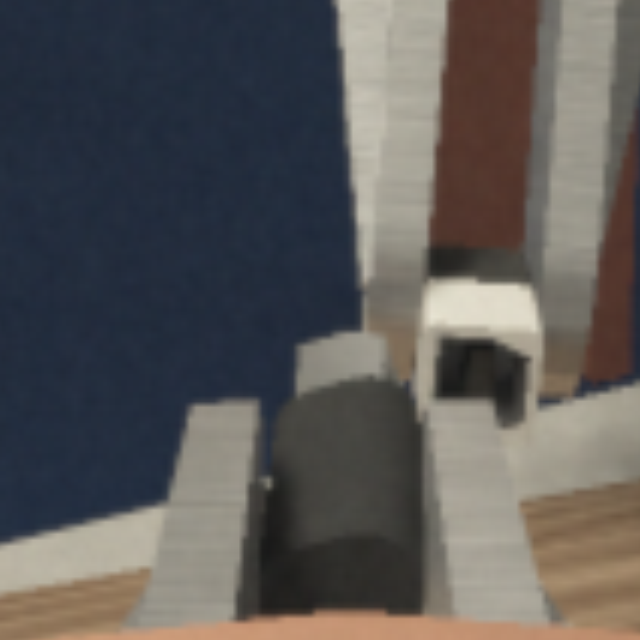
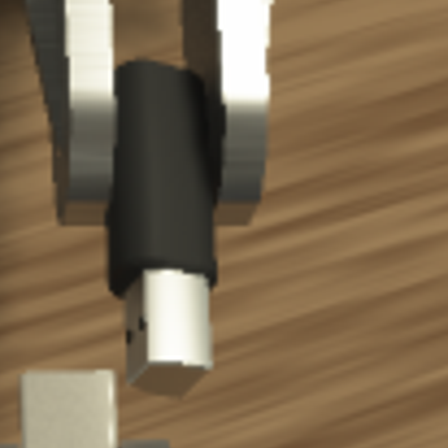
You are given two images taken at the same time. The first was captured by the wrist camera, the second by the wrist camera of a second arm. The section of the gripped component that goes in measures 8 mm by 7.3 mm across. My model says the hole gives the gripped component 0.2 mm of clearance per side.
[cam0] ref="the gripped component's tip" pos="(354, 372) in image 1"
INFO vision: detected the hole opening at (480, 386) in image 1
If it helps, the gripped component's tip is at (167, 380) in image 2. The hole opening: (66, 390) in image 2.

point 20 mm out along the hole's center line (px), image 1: (492, 471)
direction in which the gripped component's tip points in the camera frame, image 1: [-0.03, -0.47, 0.88]
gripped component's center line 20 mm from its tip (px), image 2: (159, 227)
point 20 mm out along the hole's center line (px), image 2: (59, 229)
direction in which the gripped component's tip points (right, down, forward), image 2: [0.03, 0.92, -0.39]
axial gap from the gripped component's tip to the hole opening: 0.6 mm
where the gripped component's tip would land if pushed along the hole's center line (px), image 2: (167, 385)
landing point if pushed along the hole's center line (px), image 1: (354, 369)
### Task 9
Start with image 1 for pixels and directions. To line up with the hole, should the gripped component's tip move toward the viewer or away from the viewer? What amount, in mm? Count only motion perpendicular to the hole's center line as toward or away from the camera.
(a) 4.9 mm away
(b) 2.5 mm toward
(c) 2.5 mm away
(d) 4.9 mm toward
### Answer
c
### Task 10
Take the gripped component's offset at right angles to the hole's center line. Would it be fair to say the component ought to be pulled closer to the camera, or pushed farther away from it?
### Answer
pushed
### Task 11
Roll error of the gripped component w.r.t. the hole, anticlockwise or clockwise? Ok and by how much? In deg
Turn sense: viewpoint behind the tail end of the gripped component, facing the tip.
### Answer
22° anticlockwise
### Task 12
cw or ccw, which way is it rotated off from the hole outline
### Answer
ccw
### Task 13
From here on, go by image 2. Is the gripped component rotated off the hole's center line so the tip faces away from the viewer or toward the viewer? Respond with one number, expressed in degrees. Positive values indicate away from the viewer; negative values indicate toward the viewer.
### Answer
-5
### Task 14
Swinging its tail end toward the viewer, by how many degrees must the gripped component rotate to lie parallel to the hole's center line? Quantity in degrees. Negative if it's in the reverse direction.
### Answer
+5
